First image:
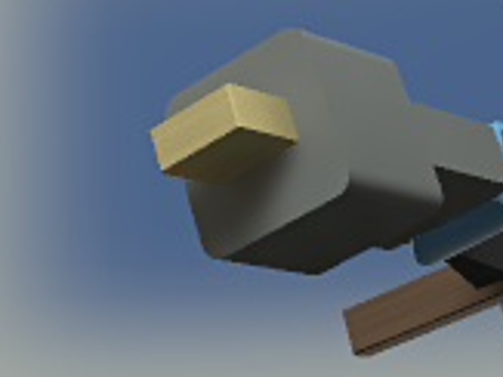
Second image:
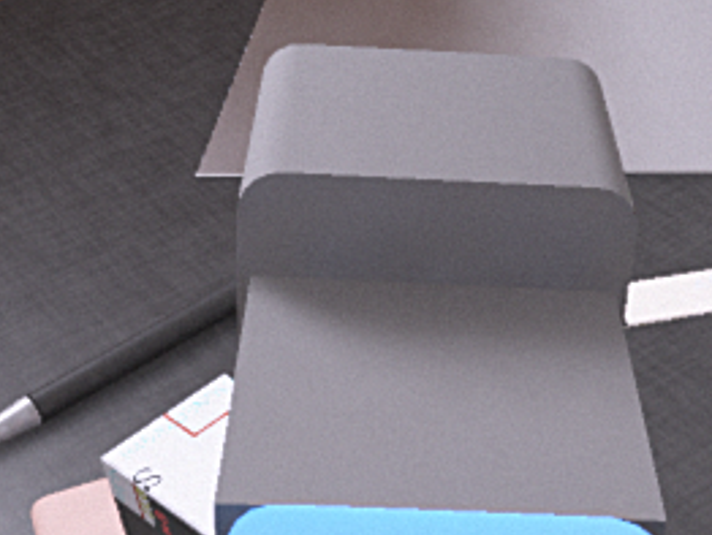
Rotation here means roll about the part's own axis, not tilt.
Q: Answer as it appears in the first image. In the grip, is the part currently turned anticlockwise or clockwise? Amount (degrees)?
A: 3° anticlockwise
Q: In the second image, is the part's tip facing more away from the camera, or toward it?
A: away
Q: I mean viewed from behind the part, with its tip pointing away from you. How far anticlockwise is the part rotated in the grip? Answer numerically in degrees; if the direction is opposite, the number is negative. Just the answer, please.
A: -3
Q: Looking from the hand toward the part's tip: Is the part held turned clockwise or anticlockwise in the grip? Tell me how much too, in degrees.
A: 3° clockwise
